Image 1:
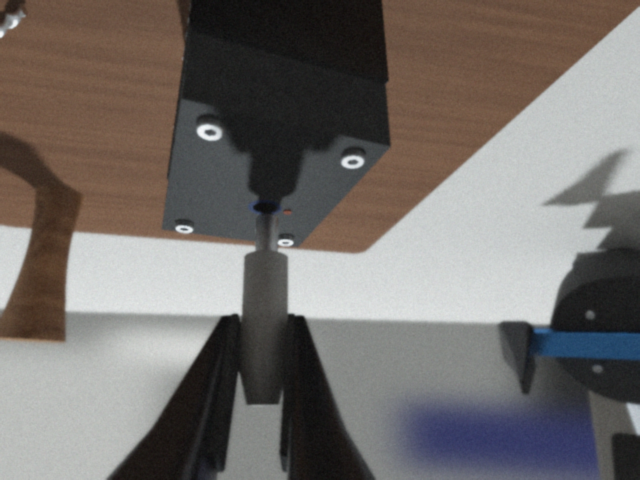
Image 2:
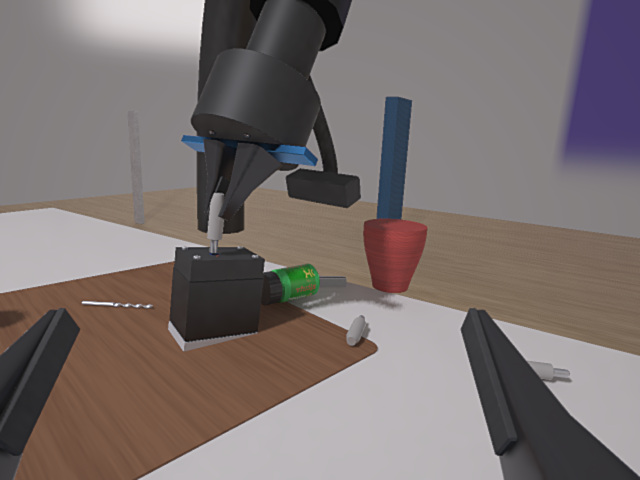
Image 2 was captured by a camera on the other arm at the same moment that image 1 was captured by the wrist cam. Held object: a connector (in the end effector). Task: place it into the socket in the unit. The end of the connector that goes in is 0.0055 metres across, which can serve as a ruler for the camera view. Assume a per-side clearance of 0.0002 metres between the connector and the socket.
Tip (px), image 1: (267, 215)
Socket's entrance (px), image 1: (264, 207)
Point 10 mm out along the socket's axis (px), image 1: (263, 246)
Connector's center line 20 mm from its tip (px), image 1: (265, 295)
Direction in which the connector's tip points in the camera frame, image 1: [-0.02, -0.92, 0.38]
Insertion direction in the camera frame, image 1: [-0.01, -0.92, 0.38]
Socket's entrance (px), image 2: (214, 254)
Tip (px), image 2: (213, 253)
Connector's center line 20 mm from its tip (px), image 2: (215, 226)
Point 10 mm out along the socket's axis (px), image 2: (216, 241)
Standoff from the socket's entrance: 1 mm
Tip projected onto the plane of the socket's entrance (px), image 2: (213, 254)
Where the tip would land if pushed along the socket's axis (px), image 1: (267, 211)
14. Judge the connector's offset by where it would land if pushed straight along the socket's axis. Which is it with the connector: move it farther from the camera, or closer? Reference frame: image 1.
Move it closer to the camera, 2 mm.
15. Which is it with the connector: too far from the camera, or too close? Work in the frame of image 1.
Too far from the camera, 2 mm.
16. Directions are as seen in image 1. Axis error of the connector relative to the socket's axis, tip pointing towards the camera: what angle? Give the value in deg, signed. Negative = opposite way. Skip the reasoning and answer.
0
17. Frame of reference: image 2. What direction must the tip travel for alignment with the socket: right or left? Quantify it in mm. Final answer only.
1 mm right
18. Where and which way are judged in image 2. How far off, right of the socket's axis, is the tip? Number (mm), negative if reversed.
-1
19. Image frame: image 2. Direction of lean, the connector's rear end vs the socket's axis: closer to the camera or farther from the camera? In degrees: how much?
0°
